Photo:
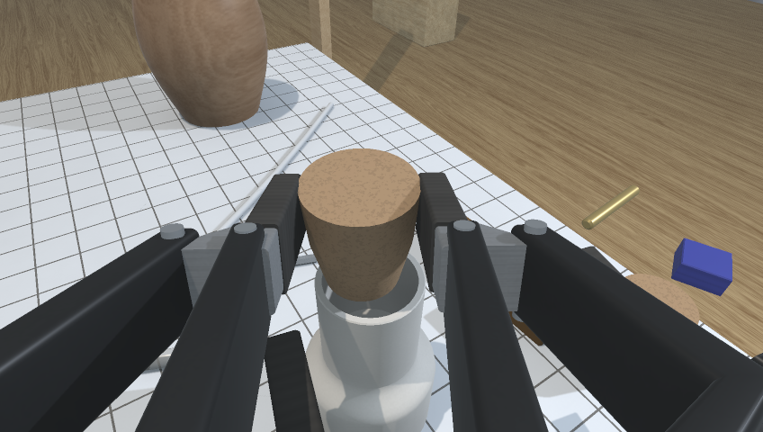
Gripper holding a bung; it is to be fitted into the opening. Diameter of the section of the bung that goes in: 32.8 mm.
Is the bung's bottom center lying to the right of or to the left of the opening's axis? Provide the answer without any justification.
left

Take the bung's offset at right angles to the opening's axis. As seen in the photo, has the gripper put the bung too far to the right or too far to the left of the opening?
It has put it too far to the left.

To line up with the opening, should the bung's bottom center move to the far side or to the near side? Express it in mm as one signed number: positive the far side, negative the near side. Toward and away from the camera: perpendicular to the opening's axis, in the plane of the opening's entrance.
-0.8

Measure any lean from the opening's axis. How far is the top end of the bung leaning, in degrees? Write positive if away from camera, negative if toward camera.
-3°

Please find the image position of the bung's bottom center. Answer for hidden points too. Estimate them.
(362, 270)

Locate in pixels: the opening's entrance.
(370, 278)

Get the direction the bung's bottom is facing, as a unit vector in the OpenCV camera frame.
[-0.01, 0.73, 0.68]

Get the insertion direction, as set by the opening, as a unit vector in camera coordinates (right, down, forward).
[-0.02, 0.76, 0.65]

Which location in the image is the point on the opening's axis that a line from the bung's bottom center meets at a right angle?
(370, 272)

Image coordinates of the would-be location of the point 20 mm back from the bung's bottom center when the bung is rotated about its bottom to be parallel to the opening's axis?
(362, 227)

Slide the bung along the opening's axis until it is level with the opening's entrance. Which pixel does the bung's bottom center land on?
(362, 276)

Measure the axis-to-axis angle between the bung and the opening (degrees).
3
